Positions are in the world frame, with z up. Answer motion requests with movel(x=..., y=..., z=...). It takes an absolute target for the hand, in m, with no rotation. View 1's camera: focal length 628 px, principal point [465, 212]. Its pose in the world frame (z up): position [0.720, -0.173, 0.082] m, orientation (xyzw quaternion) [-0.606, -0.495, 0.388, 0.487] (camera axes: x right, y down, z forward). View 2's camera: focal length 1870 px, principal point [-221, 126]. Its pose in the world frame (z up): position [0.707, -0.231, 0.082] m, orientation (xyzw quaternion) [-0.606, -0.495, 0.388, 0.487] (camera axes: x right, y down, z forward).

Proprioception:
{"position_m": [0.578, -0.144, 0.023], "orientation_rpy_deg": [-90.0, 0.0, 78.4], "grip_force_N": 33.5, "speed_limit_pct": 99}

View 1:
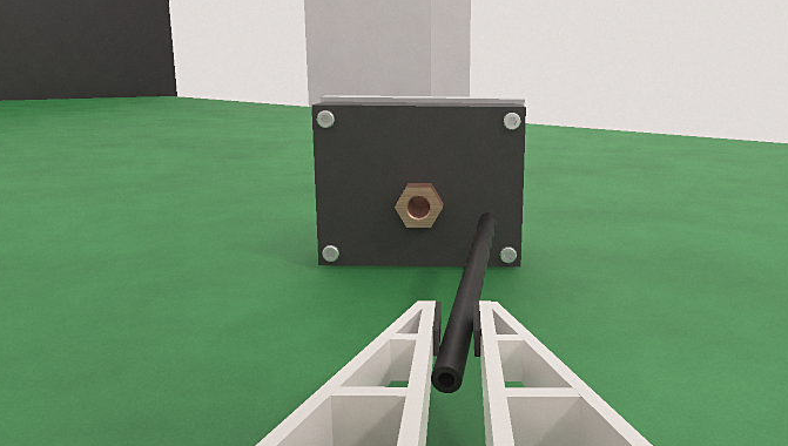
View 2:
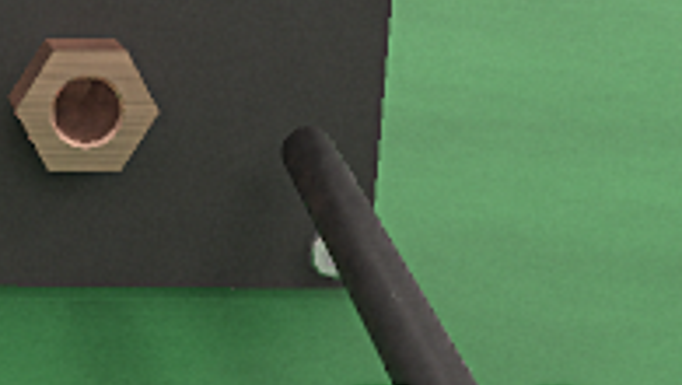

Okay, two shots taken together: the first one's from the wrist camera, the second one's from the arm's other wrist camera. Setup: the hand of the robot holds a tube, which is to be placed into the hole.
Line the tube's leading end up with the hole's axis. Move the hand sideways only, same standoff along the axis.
movel(x=0.573, y=-0.170, z=0.026)
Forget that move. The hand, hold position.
movel(x=0.578, y=-0.144, z=0.023)
